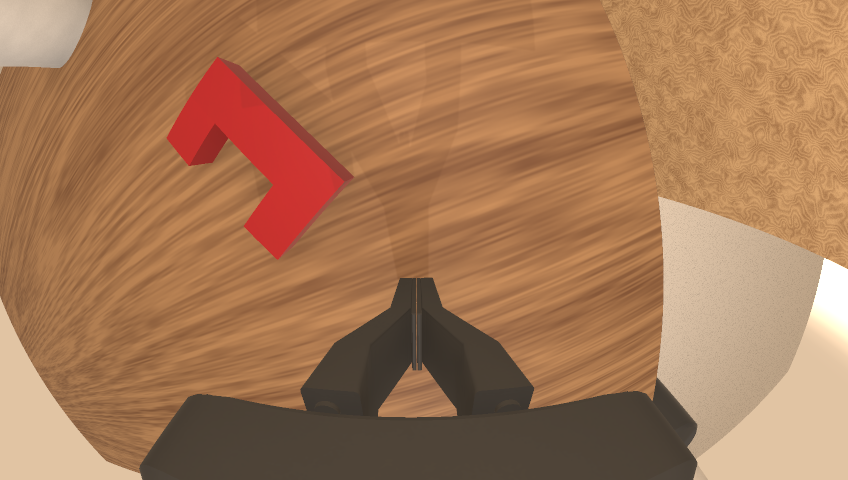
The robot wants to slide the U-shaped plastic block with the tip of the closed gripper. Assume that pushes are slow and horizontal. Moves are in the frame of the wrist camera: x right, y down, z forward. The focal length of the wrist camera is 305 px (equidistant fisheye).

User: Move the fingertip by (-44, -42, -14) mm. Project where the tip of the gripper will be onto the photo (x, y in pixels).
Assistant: (296, 195)

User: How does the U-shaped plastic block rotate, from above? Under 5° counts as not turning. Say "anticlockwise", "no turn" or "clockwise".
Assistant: no turn
